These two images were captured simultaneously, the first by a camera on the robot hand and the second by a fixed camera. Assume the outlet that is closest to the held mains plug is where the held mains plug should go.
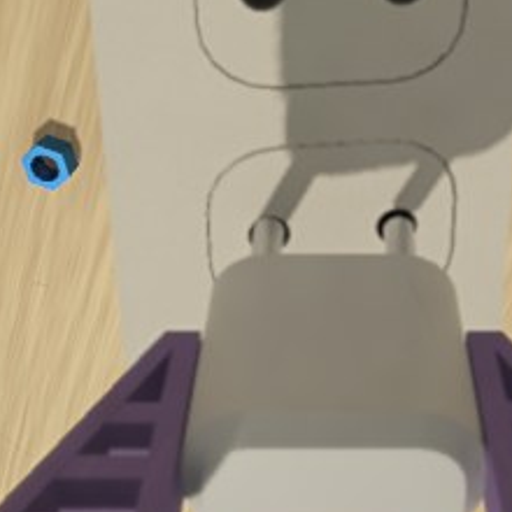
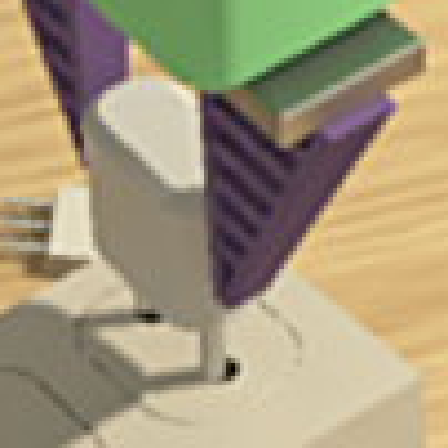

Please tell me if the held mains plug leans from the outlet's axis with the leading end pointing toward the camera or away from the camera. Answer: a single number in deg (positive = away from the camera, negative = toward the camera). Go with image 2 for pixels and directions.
6

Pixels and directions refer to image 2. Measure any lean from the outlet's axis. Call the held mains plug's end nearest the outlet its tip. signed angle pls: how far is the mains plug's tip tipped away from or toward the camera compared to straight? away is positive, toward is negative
+6°

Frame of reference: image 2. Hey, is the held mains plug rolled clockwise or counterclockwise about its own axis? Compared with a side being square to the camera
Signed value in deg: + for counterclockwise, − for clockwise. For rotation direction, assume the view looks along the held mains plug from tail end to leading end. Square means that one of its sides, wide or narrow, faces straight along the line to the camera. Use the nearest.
34

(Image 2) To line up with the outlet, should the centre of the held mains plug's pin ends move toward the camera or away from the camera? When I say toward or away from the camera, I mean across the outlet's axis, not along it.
Away

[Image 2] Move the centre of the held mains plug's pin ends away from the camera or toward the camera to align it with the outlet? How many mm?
Away, 0.8 mm

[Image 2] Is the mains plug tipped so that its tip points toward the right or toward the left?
Its tip points toward the left.

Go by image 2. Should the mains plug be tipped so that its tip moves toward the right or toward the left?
Its tip should move toward the right.

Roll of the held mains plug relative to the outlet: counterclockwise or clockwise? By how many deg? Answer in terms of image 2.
0°
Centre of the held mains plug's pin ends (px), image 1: (333, 228)
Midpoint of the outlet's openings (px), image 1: (333, 230)
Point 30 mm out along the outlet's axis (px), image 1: (362, 378)
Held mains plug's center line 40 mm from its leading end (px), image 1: (333, 447)
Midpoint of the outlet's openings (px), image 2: (186, 340)
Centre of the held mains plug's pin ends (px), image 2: (179, 337)
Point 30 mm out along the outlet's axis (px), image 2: (167, 199)
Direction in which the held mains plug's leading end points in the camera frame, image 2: [0.09, 0.68, 0.73]
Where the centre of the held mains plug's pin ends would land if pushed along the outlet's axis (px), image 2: (180, 344)
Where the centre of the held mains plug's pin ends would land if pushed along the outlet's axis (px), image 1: (332, 222)
